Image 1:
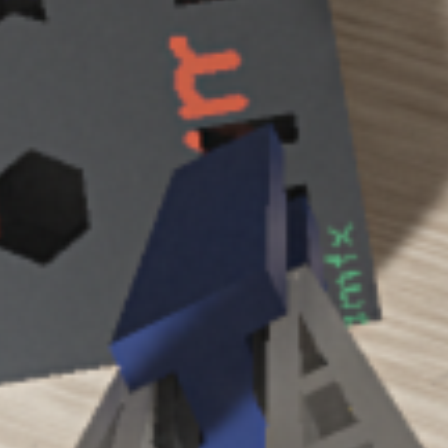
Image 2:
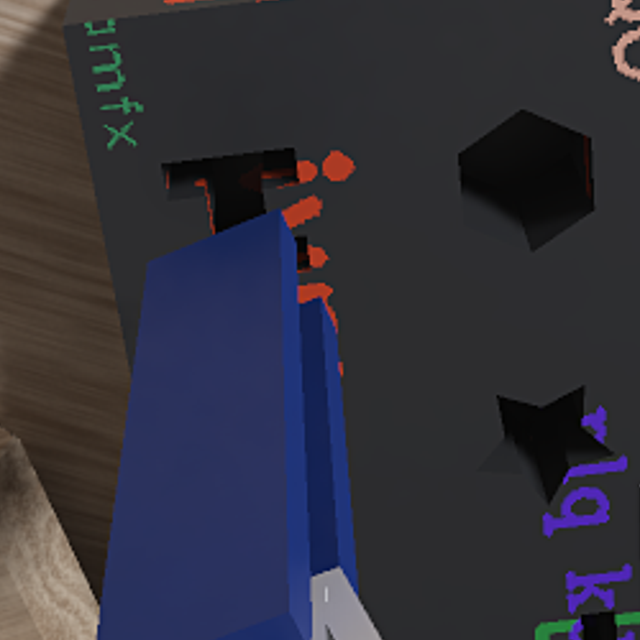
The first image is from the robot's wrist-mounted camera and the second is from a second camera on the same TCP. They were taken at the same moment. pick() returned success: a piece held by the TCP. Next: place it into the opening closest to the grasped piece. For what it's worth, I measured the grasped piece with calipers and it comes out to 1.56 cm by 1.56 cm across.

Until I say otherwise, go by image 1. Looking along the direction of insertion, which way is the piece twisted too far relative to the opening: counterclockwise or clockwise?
counterclockwise

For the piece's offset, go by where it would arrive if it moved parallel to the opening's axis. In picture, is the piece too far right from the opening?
No

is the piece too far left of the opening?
yes

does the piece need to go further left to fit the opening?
no
